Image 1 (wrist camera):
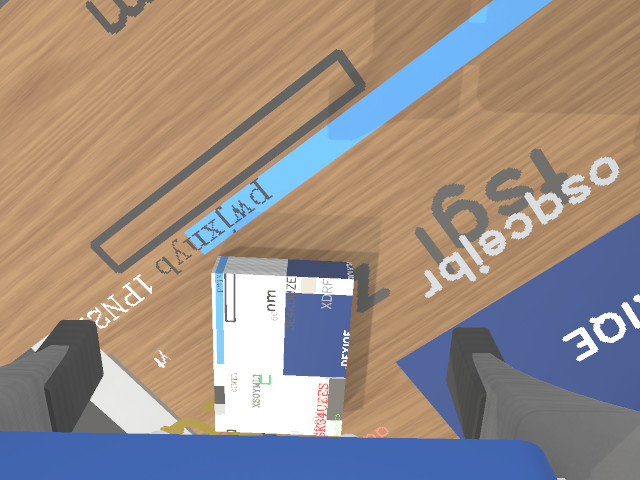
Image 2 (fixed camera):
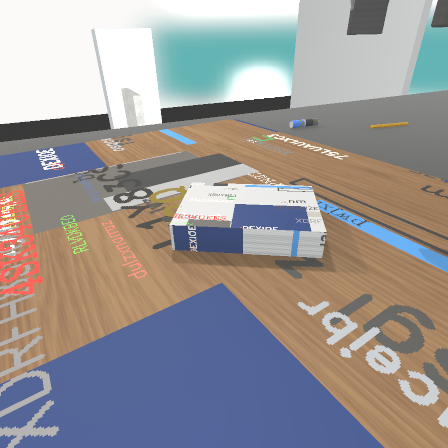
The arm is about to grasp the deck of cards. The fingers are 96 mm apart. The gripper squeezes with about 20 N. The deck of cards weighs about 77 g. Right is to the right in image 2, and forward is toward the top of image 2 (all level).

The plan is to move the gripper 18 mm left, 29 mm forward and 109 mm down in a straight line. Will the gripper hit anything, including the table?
Yes
